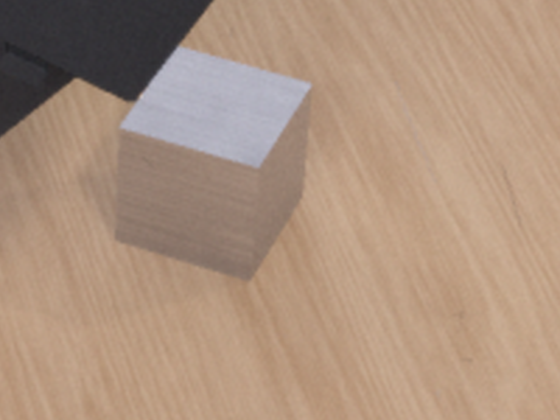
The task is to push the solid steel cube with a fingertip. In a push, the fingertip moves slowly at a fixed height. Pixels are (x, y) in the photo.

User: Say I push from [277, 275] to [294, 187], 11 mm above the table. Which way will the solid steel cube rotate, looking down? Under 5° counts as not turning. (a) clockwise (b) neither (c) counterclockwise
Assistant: c
